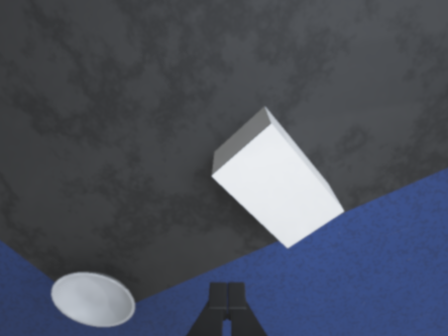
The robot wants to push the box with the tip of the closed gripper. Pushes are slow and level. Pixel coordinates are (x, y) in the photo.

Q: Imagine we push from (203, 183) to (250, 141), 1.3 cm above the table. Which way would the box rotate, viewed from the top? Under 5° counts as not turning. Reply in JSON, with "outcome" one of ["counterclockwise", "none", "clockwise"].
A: {"outcome": "clockwise"}
